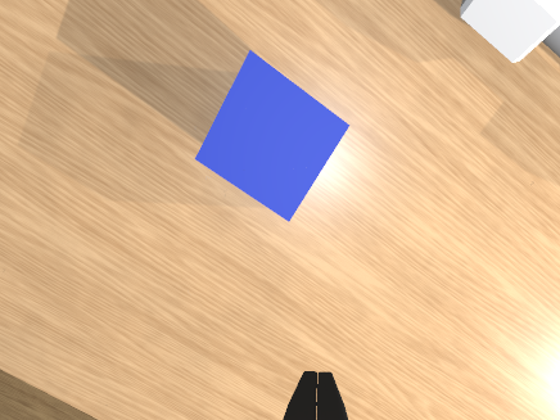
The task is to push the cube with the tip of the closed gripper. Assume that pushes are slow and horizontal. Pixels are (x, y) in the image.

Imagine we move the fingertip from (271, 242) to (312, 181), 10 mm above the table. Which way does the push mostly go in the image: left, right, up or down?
up

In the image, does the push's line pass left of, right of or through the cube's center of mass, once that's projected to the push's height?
Right of it

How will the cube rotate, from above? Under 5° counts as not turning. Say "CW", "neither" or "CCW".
CCW
